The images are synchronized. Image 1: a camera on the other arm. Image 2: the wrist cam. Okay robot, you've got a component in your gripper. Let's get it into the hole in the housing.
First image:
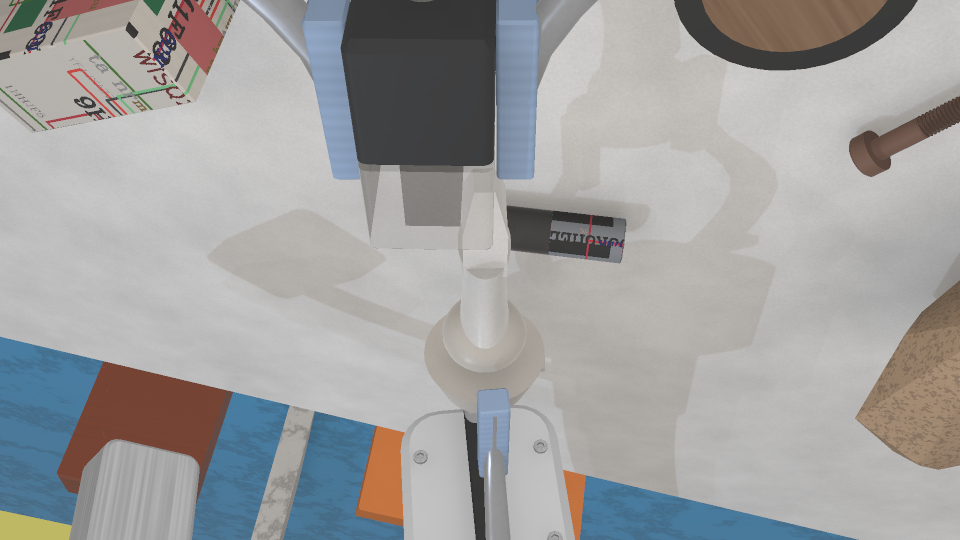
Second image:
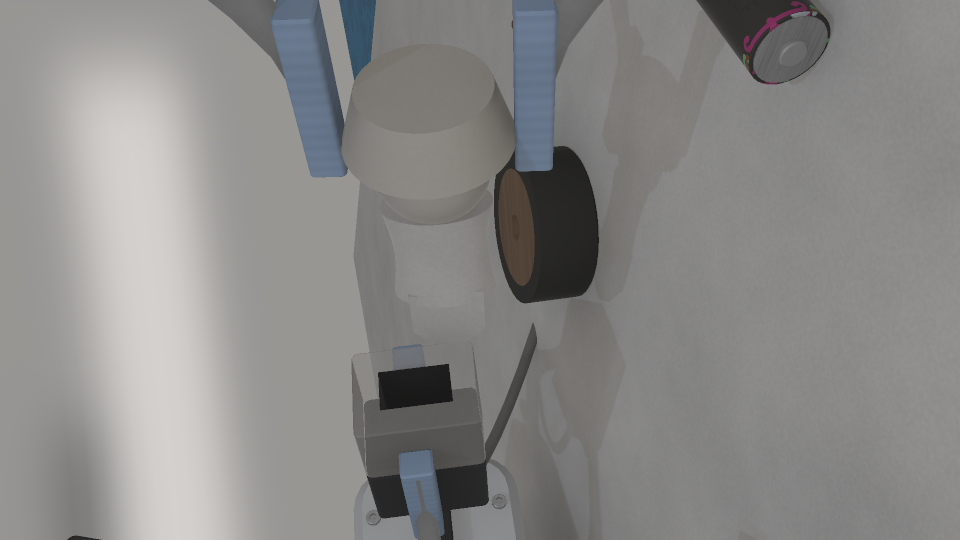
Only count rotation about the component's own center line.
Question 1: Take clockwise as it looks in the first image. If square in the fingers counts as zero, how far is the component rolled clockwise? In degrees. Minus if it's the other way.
4

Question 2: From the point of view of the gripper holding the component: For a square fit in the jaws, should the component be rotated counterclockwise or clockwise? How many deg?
clockwise, 4°

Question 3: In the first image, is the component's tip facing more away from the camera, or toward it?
toward

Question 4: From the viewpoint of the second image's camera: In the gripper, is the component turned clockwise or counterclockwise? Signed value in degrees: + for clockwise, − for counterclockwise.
-4

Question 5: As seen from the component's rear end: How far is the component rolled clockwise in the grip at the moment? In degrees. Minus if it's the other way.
-4
